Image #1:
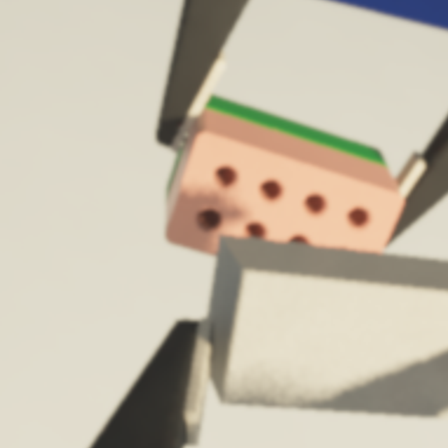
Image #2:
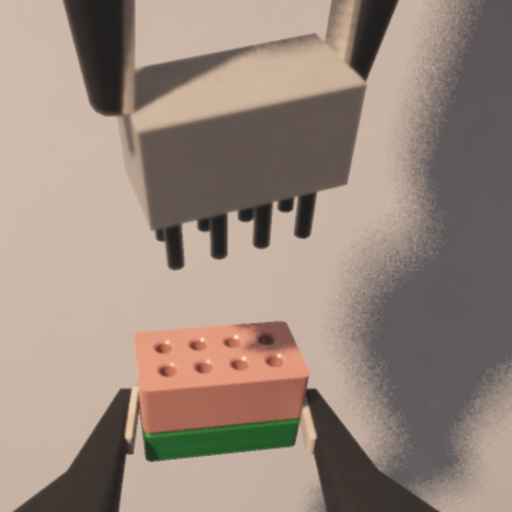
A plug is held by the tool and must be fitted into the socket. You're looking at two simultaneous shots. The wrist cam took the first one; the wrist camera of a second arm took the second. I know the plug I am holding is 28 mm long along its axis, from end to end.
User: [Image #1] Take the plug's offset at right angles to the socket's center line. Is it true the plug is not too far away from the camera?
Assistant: Yes
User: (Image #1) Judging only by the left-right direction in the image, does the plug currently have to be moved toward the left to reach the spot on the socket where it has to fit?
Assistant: Yes
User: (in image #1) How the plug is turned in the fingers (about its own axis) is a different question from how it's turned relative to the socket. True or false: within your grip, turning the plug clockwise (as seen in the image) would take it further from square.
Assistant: True
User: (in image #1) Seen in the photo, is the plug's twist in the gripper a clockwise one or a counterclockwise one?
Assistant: It's a clockwise twist.
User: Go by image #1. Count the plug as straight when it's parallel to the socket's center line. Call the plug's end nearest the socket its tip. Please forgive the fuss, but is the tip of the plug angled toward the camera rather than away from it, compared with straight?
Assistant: No
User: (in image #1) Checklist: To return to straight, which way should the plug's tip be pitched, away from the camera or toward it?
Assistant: The tip should be pitched 7° toward the camera.
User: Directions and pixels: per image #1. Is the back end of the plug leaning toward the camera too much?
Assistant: Yes
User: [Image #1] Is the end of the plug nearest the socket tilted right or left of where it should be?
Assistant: left
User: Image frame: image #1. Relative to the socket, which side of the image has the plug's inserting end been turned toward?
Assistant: Left
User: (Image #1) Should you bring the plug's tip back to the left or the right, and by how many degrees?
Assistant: The right, 10°
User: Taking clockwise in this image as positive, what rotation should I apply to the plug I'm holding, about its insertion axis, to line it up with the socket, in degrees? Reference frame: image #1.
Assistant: +8°
